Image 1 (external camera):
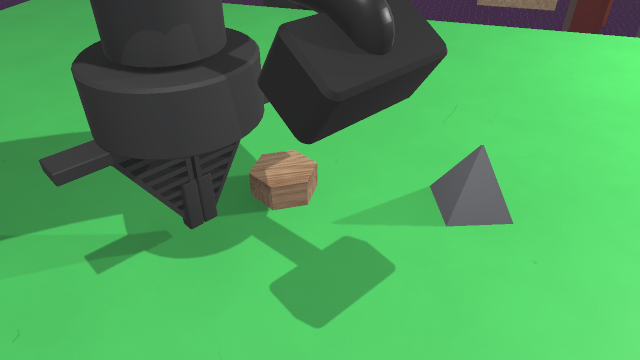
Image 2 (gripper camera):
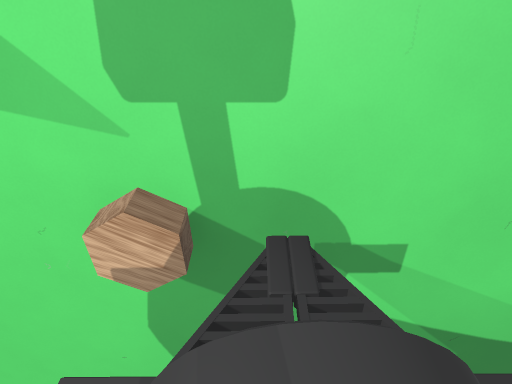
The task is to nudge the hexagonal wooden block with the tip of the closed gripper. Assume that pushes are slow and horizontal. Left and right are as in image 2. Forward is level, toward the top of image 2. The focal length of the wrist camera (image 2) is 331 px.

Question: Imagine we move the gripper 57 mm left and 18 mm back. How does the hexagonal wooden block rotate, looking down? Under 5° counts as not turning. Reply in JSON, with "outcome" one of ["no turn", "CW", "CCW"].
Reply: {"outcome": "CW"}

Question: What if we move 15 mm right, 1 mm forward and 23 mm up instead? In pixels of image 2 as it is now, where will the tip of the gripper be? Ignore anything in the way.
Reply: [337, 287]

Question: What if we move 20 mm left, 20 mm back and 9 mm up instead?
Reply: [235, 295]

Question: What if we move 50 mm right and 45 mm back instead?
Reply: [390, 316]
